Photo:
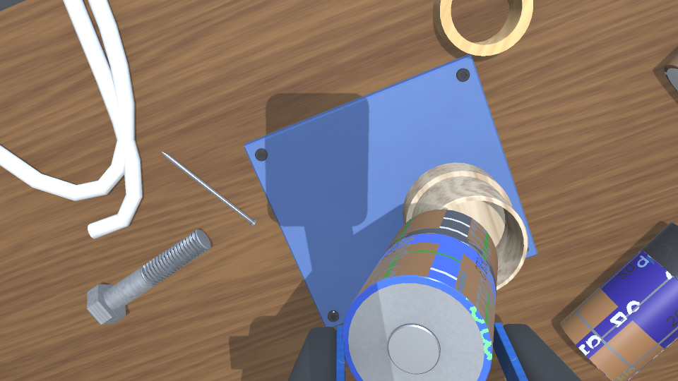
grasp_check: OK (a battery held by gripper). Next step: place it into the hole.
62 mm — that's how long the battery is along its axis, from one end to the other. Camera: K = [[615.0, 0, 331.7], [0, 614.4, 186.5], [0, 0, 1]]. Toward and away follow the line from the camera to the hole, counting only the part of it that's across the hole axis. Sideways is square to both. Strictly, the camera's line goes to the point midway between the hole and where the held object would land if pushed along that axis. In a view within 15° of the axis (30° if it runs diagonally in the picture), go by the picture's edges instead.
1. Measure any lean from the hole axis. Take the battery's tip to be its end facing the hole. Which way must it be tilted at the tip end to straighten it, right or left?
left

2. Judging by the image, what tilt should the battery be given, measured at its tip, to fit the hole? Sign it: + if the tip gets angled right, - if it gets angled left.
-12°

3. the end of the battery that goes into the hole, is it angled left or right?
right

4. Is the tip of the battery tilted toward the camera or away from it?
away

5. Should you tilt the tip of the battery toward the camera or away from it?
toward

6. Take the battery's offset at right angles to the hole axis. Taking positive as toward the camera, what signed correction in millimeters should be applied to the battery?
-9.4 mm

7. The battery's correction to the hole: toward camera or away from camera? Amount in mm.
Away from camera, 9.4 mm.

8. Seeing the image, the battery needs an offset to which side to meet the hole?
The right

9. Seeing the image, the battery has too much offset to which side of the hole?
The left

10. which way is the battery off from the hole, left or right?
left
